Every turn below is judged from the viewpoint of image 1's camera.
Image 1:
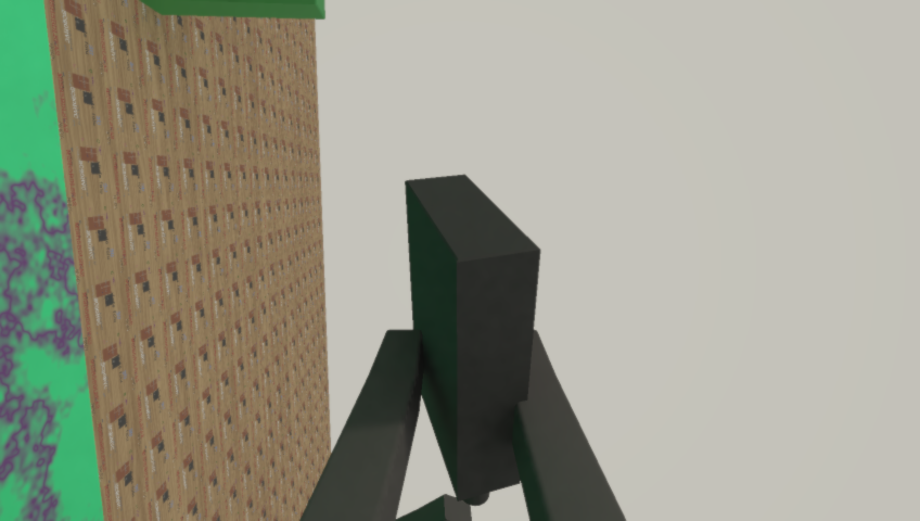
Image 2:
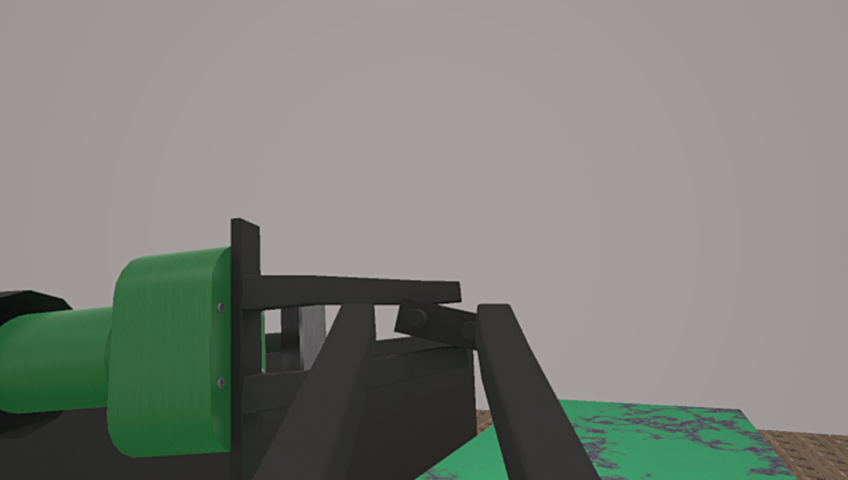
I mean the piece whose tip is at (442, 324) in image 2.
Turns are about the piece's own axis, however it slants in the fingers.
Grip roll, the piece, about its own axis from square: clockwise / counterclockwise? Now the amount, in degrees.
counterclockwise, 17°
